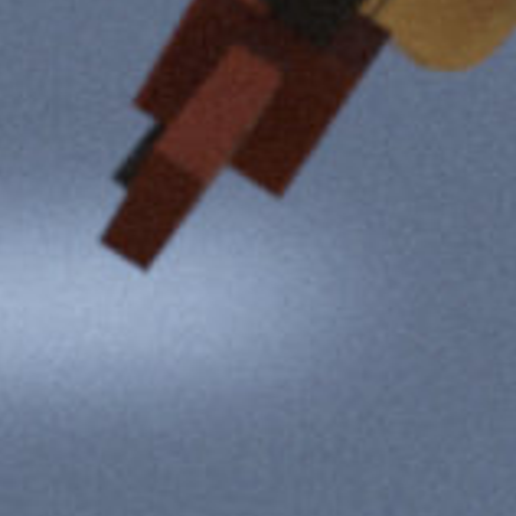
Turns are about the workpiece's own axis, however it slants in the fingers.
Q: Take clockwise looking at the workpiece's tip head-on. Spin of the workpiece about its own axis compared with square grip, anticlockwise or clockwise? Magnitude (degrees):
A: anticlockwise, 6°
